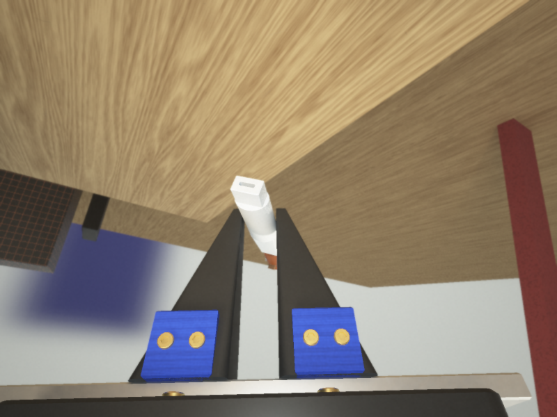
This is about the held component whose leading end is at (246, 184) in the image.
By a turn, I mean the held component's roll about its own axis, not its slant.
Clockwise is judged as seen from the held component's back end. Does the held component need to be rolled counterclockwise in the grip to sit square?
No
